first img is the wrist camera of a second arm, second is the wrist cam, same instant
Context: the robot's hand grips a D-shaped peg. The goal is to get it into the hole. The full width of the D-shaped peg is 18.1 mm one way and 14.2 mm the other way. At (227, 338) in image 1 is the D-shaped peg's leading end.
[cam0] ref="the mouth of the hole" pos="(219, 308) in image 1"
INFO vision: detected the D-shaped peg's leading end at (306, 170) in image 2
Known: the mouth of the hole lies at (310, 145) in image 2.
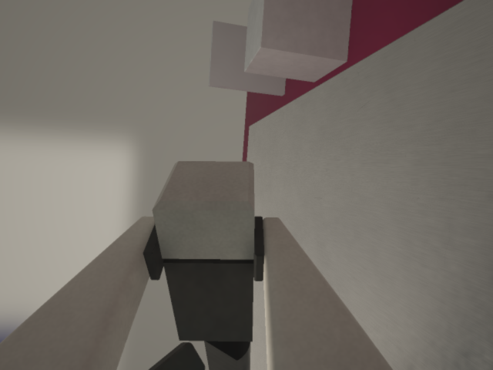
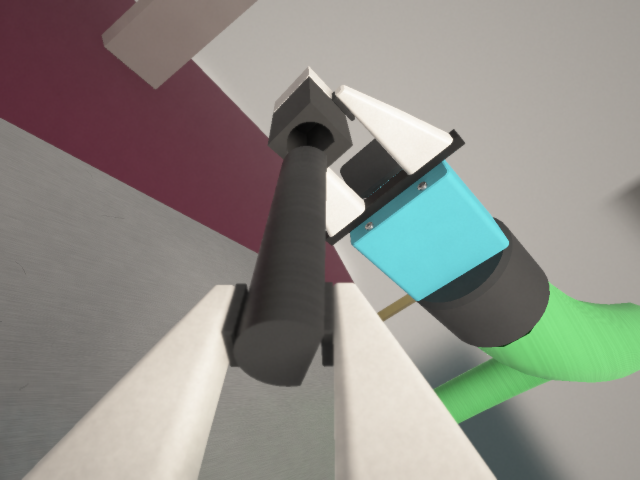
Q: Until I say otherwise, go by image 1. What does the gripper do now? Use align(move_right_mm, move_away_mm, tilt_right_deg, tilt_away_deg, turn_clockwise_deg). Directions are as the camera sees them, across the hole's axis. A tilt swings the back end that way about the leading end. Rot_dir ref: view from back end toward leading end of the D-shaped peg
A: align(-2.3, 0.4, 0, -5, 29)
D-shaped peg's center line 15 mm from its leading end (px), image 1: (228, 356)
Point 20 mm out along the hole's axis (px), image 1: (221, 341)
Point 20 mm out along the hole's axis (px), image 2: (311, 169)
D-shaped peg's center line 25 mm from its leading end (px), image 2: (302, 204)
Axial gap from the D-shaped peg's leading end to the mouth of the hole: 17.7 mm
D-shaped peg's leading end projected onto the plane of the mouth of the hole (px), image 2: (306, 149)
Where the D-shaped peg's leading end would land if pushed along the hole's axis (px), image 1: (225, 309)
